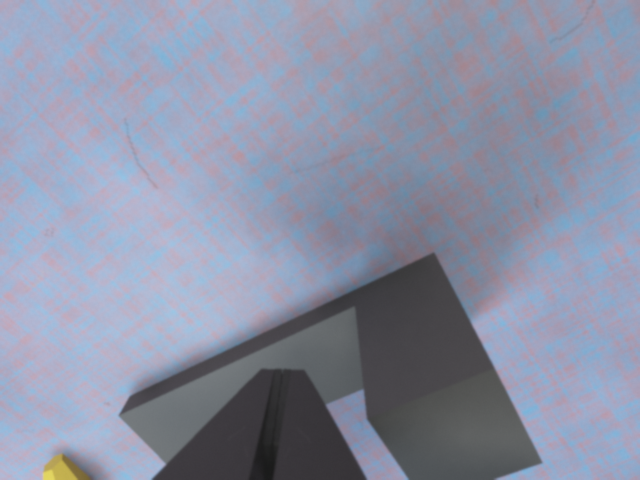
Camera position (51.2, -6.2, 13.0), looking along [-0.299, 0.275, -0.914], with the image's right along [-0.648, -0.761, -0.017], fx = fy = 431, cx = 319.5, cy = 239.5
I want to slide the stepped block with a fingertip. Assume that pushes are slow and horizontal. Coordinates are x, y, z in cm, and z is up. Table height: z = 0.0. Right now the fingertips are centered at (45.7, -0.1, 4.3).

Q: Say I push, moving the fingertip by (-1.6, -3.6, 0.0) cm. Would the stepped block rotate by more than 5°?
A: Yes.
